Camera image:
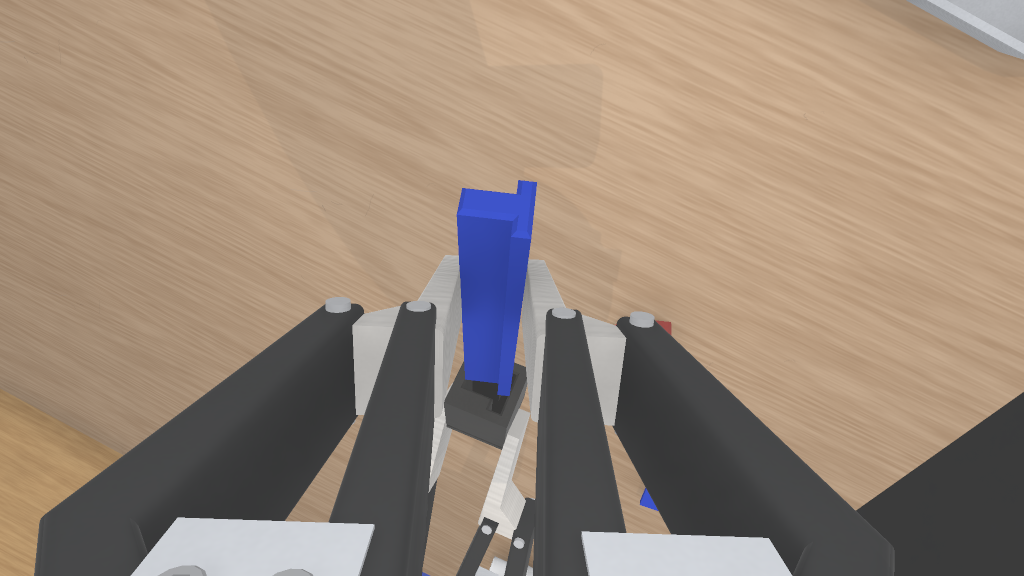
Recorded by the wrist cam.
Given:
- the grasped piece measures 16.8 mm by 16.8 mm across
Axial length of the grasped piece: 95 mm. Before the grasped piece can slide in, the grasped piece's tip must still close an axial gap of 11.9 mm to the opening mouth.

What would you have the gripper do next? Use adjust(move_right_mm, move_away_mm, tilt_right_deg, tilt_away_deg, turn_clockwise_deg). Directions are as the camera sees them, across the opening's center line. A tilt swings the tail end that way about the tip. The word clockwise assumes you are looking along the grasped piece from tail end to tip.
adjust(-0.1, 0.0, 1, 0, 16)
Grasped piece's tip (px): (489, 373)
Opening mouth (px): (488, 385)
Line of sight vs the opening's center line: 22°
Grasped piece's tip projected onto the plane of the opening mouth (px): (488, 385)
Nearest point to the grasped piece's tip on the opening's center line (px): (489, 373)
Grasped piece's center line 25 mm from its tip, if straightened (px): (491, 343)
